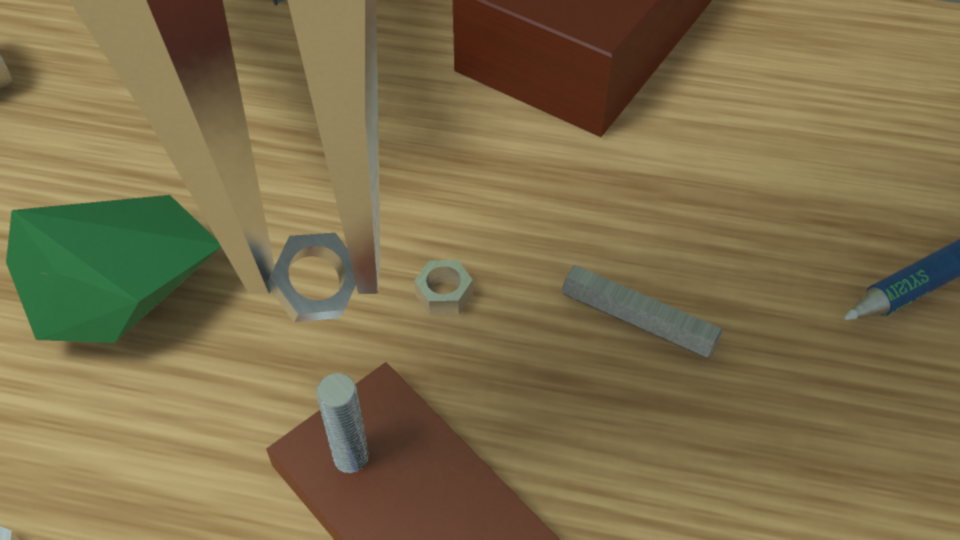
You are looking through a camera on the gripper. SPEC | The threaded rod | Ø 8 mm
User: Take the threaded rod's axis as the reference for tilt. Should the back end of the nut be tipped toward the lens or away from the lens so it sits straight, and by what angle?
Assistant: Away from the lens, 25°
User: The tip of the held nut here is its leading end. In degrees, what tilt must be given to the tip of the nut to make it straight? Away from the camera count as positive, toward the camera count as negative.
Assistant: -25°
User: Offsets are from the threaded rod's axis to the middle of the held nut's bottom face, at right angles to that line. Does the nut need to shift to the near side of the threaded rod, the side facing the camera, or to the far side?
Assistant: far
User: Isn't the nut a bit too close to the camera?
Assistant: Yes
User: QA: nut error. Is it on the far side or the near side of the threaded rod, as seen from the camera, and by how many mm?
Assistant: Near side, 3.5 mm
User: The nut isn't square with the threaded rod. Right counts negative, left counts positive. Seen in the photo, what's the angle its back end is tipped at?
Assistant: -9°
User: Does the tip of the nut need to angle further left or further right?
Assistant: Further right
